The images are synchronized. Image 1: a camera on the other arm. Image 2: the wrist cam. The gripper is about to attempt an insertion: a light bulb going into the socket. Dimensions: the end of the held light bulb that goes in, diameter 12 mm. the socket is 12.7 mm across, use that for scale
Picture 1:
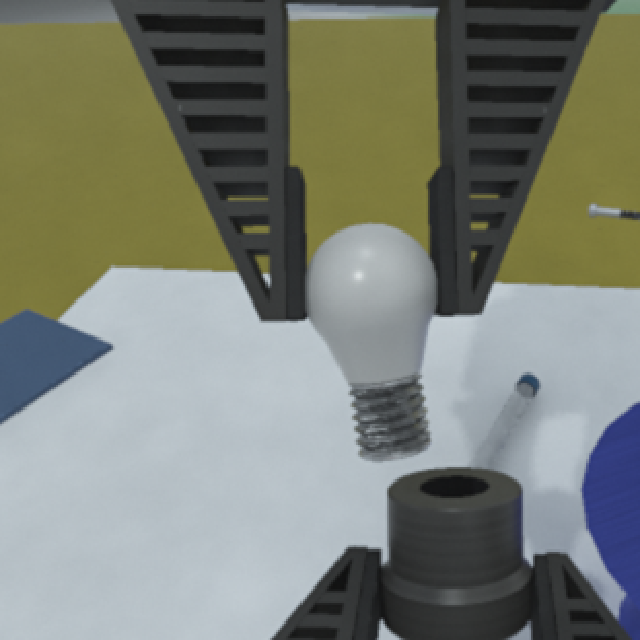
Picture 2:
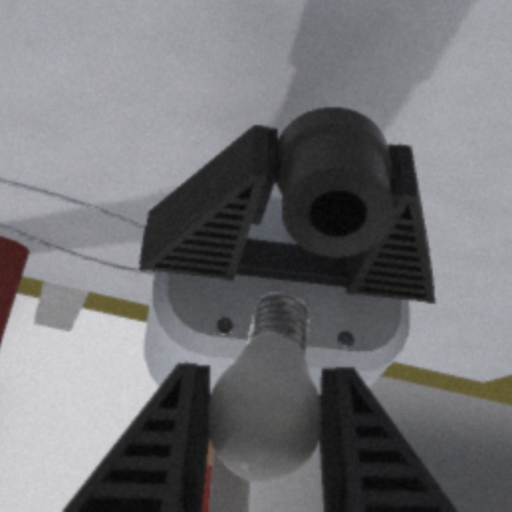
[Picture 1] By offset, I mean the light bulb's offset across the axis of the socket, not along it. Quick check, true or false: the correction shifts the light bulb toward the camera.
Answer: False
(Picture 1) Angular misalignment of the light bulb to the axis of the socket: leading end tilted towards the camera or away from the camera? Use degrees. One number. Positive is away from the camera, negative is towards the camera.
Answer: 1
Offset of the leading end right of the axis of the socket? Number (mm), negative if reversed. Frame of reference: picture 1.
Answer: -9.7
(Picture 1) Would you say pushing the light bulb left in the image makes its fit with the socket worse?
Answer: Yes
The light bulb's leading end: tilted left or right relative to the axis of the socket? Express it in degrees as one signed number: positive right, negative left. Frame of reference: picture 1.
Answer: 8
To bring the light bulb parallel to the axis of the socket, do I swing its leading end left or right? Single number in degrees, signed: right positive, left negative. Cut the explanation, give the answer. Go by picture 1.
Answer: -8
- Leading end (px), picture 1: (395, 449)
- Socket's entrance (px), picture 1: (454, 486)
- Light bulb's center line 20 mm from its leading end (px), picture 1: (376, 323)
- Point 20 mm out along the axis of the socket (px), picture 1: (452, 375)
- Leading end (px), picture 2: (282, 311)
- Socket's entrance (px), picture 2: (337, 213)
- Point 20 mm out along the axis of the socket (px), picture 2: (345, 280)
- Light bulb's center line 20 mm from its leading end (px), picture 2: (269, 391)
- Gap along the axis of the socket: 11.7 mm
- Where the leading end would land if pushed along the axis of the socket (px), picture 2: (282, 271)
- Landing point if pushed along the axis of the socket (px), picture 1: (397, 524)
